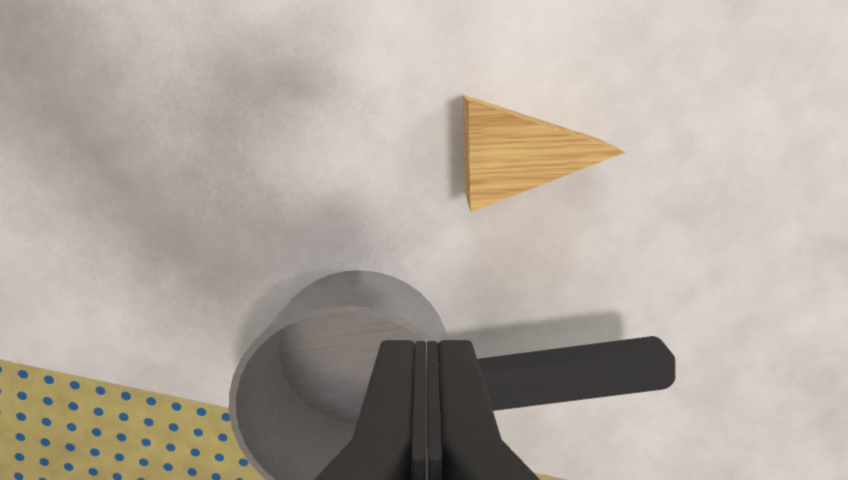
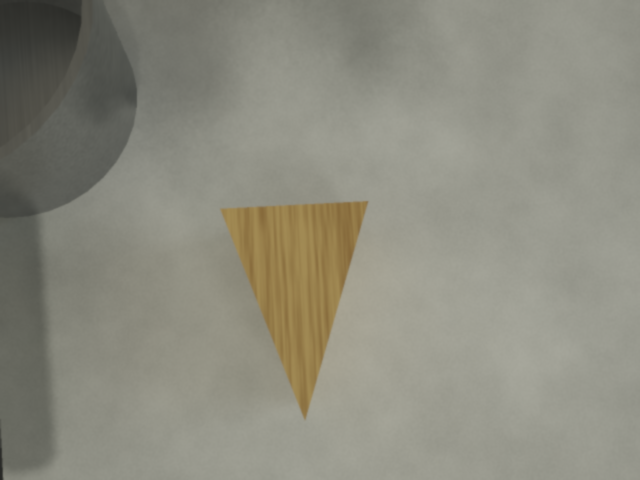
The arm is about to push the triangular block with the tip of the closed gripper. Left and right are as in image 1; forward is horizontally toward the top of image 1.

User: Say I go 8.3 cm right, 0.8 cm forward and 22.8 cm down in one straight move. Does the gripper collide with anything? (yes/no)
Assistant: yes
